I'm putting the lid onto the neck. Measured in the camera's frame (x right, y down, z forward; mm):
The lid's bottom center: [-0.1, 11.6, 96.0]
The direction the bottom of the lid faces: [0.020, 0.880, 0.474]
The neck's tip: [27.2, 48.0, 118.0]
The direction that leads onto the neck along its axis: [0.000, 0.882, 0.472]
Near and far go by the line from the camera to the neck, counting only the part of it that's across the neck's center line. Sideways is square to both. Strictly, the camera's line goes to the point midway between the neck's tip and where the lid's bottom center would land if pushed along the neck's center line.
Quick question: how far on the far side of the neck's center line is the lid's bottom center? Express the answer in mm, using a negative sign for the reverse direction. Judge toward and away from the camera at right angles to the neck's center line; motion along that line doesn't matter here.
-6.8
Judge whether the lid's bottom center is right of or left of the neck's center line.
Left
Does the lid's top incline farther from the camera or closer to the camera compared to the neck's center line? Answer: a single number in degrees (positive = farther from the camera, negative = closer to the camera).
0
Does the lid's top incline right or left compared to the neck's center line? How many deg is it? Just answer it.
Left, 1°
